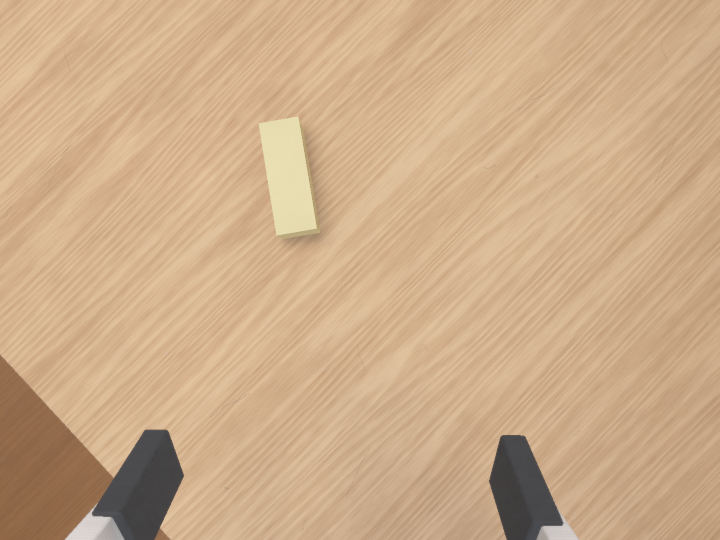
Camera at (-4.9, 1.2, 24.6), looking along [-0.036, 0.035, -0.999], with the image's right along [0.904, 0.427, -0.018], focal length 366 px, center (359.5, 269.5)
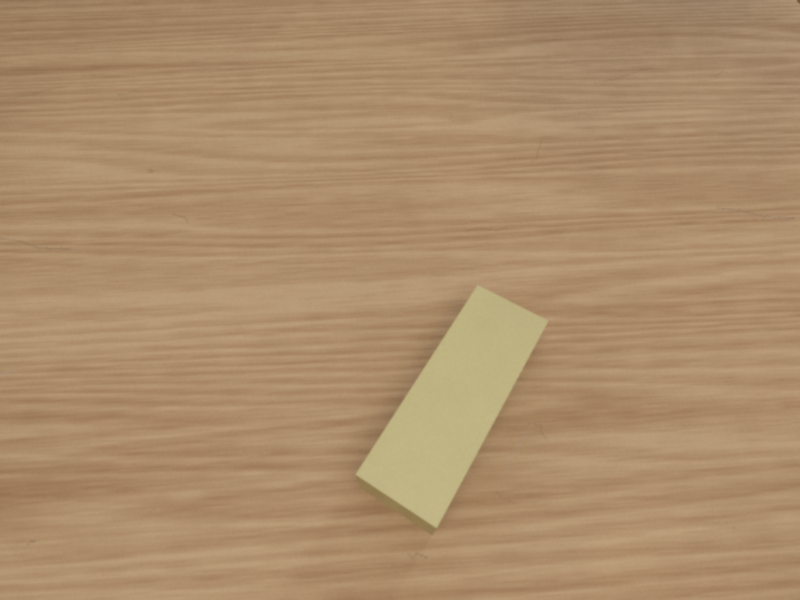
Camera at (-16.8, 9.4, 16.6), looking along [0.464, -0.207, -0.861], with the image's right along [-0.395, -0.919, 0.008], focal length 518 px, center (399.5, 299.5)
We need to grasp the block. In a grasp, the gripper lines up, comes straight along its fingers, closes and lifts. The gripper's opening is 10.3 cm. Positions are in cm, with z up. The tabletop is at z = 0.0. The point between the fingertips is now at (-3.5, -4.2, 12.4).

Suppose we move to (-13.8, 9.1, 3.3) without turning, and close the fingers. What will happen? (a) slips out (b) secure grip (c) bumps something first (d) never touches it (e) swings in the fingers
d
